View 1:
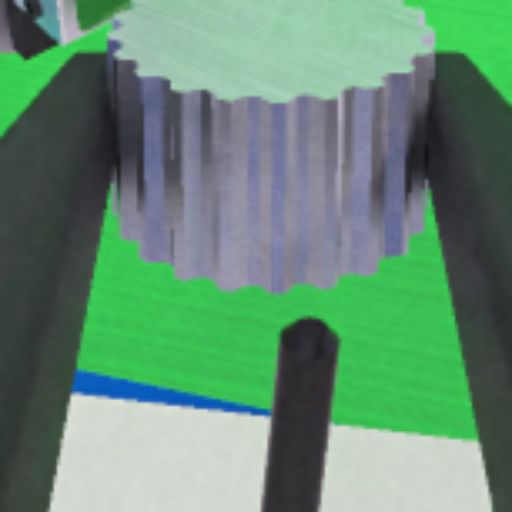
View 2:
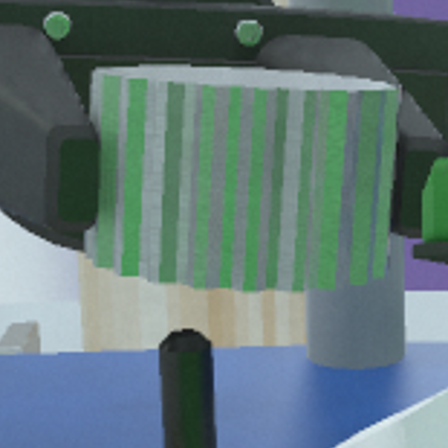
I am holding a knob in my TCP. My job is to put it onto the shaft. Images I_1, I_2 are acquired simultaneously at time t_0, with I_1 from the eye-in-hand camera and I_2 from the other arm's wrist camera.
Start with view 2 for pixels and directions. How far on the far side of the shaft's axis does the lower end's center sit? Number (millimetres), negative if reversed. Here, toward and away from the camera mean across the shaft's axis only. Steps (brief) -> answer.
View 2: lower end at (236, 259), shaft at (184, 332)
View 1: lower end at (270, 201), shaft at (311, 326)
Let g be the gap along the axis, d the offset away from view 2's camera, and s the offset to the right in view 2
s ≈ 6.7 mm
In view 2 it looks 8.3 mm out along the axis: 0.97 g + 0.25 d = 8.3
In view 1 it looks 12.8 mm out along the axis: 0.82 g - 0.57 d + 0.03 s = 12.8
Solving: g = 10.4 mm, d = -7.1 mm
Answer: -7.1
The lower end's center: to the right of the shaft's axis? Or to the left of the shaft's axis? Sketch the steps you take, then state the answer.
Lower end at (236, 259), shaft at (184, 332)
Gap along the axis ≈ 10.4 mm
Pushed straight on, it lands at (239, 345)
Its miss has a component of 54.5 px to the right
Scale that way ≈ 8.19 px/mm
Offset = 54.5 / 8.19 = 6.7 mm
Answer: Right
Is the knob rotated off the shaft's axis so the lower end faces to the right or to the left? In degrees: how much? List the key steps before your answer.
Lower end at (236, 259)
20 mm back along its center line: (246, 89)
If it were straight, that would be at (231, 89)
The difference has a component of 14.9 px to the right
At about 8.69 px/mm, that's 14.9 / 8.69 = 1.7 mm
Its rear end leans asin(1.7 / 20) = 5° that way, so its lower end points to the left
Answer: Left, 5°
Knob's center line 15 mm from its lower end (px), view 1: (270, 81)
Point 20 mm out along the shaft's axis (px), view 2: (177, 172)
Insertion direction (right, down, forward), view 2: [0.02, 0.95, 0.32]
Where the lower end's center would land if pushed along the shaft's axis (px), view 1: (261, 280)
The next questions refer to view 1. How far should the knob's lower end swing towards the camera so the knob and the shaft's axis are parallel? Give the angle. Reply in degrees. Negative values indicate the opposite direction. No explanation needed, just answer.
0
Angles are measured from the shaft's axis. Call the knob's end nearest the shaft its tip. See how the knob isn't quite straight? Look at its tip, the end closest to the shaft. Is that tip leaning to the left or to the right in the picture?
Right
